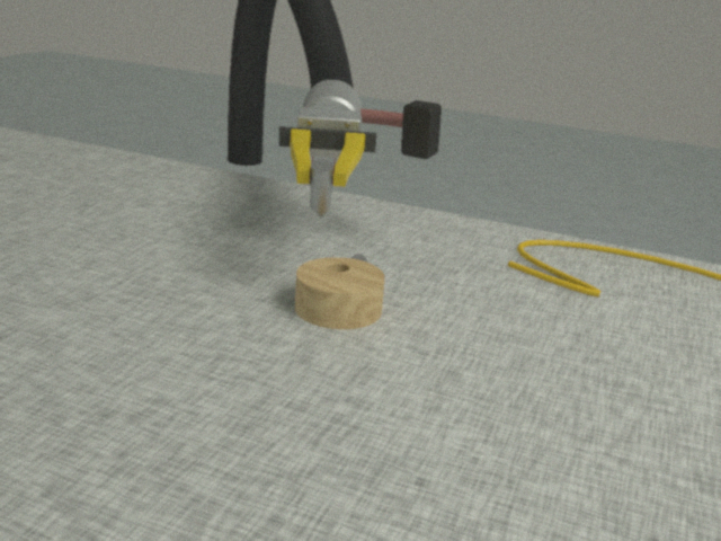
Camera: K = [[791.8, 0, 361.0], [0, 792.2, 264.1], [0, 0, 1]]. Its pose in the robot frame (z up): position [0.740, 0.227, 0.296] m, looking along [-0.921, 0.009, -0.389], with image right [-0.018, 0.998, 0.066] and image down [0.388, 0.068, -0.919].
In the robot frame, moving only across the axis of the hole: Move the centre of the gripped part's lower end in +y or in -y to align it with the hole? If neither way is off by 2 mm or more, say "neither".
+y

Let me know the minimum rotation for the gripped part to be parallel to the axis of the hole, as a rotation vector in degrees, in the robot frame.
[0, -20, 0]

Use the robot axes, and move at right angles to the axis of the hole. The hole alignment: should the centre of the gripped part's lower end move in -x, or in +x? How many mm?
Can't tell exactly from this view: somewhere between 2.0 mm -x and 8.0 mm +x. I'd look again from closer, or from another side.

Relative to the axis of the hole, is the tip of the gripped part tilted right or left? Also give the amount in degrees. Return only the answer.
0 deg

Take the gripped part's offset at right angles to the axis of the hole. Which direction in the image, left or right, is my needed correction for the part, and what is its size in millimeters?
Right, 17.5 mm

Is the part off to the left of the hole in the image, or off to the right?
It's off to the left.

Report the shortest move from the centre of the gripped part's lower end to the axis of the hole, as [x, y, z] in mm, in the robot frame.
[0.1, 17.5, 0.0]

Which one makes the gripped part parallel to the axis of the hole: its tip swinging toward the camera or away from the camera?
toward

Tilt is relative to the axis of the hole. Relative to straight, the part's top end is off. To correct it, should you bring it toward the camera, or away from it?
away

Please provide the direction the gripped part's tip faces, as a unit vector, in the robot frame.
[-0.35, -0.01, -0.94]

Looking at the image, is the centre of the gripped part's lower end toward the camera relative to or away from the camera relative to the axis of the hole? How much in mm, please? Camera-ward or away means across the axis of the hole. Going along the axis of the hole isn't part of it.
Unclear from this view: probably between 5.0 mm toward and 6.0 mm away. A closer look or another angle would help.
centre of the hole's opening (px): (338, 267)
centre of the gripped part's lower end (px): (320, 215)
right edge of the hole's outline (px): (349, 268)
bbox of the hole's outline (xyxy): [327, 263, 349, 271]
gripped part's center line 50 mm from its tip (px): (322, 165)
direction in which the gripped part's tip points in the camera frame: [-0.06, 0.73, 0.68]
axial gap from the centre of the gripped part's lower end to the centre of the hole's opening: 45.5 mm
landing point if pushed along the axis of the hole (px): (317, 266)
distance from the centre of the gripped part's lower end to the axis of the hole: 17.5 mm
